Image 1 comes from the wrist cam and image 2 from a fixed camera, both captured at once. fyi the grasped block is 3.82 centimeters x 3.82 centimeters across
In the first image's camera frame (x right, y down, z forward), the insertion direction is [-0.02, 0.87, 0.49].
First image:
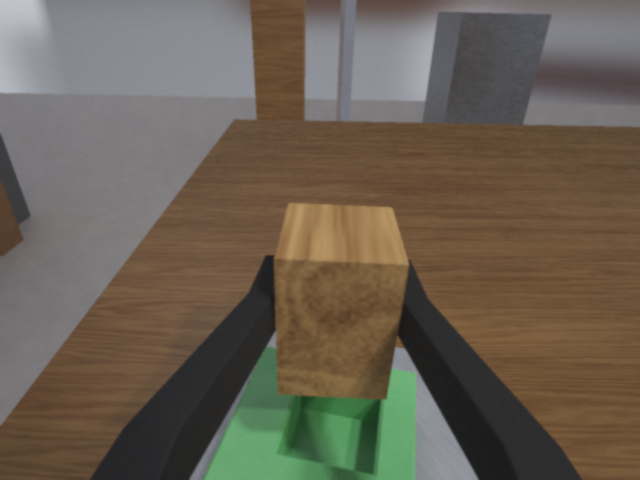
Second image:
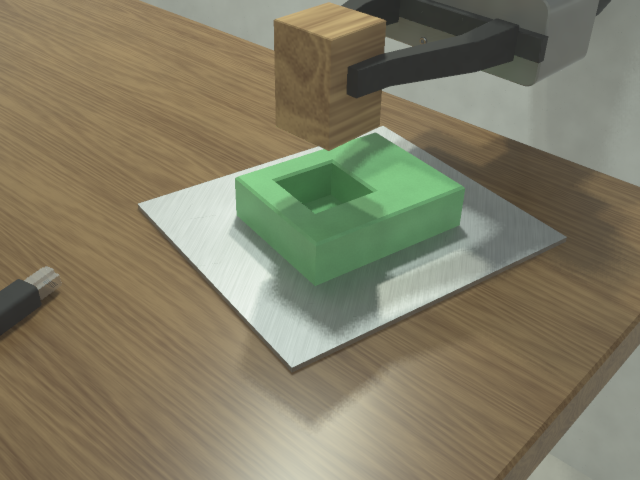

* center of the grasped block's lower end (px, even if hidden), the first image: (332, 357)
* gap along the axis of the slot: 36.0 mm

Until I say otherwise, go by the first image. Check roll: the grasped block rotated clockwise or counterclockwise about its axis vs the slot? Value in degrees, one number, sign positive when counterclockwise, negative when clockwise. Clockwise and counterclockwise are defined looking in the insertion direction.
10

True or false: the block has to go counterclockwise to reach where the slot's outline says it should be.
False.
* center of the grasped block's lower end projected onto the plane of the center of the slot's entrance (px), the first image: (329, 417)

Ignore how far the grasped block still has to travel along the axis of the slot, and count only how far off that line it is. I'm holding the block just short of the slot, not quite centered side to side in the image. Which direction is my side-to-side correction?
Rightward.
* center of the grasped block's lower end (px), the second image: (327, 127)
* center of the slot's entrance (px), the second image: (324, 185)
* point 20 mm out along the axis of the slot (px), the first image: (335, 387)
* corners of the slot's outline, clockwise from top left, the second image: (275, 179), (332, 160), (374, 190), (315, 211)
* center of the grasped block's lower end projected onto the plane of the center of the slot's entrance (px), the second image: (325, 186)
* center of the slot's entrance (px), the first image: (333, 419)
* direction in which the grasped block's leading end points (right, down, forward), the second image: [-0.01, 0.82, 0.57]

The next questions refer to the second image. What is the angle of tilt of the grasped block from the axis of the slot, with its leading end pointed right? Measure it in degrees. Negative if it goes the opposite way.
1

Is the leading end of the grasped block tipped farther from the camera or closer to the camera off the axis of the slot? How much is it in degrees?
0 degrees
